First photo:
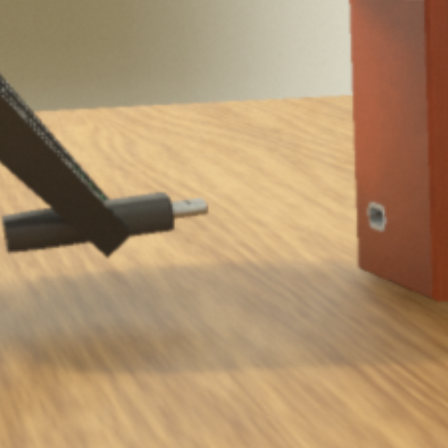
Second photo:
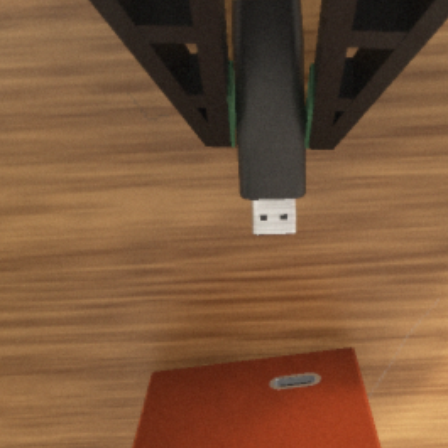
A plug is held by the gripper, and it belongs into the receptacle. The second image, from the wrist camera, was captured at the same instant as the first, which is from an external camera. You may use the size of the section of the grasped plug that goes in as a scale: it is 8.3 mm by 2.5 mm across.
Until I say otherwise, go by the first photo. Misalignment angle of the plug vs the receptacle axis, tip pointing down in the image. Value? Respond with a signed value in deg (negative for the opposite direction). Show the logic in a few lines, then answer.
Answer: Tip at [205, 205]
30 mm back along its center line: [52, 227]
If it were straight, that would be at [53, 216]
The difference has a component of 11.0 px down in the image
At about 5.19 px/mm, that's 11.0 / 5.19 = 2.1 mm
Its tail end leans asin(2.1 / 30) = 4° that way, so its tip points up in the image
Final answer: -4
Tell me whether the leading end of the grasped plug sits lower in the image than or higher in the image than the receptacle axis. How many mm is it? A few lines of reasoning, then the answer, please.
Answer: Tip at [205, 205], receptacle at [376, 216]
Gap along the axis ≈ 35.1 mm
Pushed straight in, it lands at [376, 193]
Its miss has a component of 22.6 px up in the image
Scale that way ≈ 5.03 px/mm
Offset = 22.6 / 5.03 = 4.5 mm
Final answer: 4.5 mm higher
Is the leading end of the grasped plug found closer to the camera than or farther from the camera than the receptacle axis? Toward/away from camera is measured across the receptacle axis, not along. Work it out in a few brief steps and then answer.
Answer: The first photo: tip at [205, 205], receptacle at [376, 216]
The second photo: tip at [274, 233], receptacle at [295, 381]
Let g be the gap along the axis, d the offset away from the first photo's camera, and s the offset downward in the first photo
s ≈ -4.5 mm
In the first photo it looks 33.2 mm out along the axis: 0.95 g + 0.3 d = 33.2
In the second photo it looks -0.2 mm across the axis (right is positive): 0.99 d - 0.11 s = -0.2
Solving: g = 35.2 mm, d = -0.7 mm
Final answer: closer
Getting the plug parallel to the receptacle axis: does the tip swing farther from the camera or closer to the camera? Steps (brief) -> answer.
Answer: If it were straight, the plug would be seen about 77° from end-on
It's seen about 83° from end-on
Its tail end leans 83 - 77 = 6° farther from the camera, so its tip points closer to the camera
Final answer: farther
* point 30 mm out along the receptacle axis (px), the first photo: [230, 227]
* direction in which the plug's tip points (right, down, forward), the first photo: [0.98, -0.14, 0.14]
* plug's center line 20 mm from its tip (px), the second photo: [270, 121]
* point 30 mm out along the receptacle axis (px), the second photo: [277, 250]
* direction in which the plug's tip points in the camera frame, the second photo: [0.03, 0.92, 0.38]
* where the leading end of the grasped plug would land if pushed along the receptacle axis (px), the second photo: [295, 392]
